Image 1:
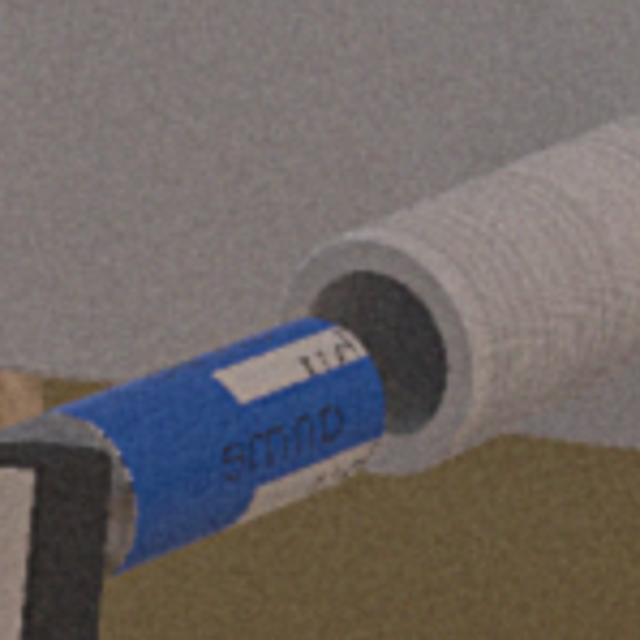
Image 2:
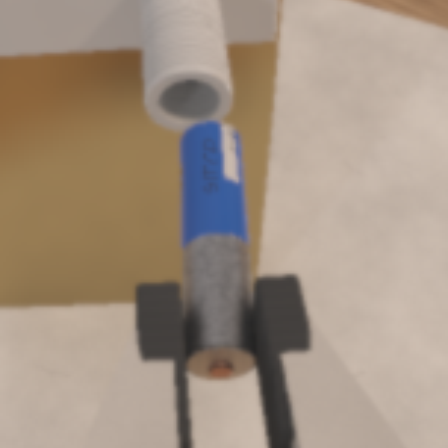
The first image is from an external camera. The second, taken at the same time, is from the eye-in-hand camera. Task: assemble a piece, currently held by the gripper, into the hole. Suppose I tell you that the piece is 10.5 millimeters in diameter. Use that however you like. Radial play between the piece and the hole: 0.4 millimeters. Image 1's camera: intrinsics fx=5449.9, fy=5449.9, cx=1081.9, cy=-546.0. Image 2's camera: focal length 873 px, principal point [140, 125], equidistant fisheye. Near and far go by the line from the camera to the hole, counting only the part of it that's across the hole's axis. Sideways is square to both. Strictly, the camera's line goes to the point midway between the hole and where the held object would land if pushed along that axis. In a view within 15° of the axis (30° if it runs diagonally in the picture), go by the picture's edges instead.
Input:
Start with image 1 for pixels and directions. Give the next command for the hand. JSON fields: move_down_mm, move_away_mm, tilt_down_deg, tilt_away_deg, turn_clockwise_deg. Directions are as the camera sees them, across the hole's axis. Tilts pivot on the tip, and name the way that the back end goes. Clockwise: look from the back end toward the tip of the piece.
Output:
{"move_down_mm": -1.1, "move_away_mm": 2.8, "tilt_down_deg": 2, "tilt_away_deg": -2, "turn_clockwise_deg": 0}
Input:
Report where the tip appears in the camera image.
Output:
[322, 398]
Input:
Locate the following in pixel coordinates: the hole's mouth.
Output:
[375, 356]
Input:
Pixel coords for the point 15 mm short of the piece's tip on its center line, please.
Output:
[168, 459]
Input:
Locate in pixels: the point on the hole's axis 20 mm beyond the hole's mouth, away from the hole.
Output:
[187, 442]
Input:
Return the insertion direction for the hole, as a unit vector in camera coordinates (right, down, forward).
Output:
[0.47, -0.12, 0.88]
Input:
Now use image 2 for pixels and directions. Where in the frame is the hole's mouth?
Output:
[189, 102]
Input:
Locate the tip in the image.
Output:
[210, 141]
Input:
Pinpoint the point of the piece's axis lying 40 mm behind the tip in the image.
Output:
[219, 340]
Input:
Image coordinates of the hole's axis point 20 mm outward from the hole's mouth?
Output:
[197, 187]
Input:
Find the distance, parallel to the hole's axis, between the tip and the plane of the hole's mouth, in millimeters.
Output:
9.9 mm
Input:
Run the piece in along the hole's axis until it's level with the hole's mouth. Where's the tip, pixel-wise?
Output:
[205, 100]
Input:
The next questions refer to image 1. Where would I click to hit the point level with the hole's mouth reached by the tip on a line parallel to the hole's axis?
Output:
[413, 356]
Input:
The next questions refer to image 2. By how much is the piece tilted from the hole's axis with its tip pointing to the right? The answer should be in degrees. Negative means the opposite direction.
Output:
2
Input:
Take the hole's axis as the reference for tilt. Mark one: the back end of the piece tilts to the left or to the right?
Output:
left
